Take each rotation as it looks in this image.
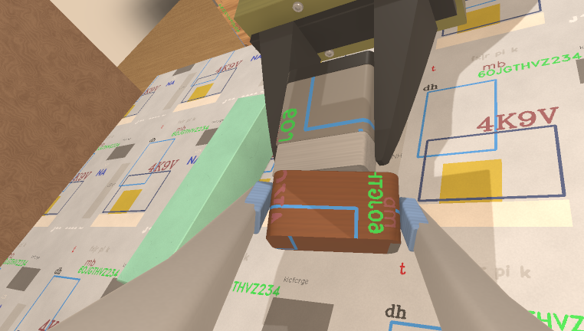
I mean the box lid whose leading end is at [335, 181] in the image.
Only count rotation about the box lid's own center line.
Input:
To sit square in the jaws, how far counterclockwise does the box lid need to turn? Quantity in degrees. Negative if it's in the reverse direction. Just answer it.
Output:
-7
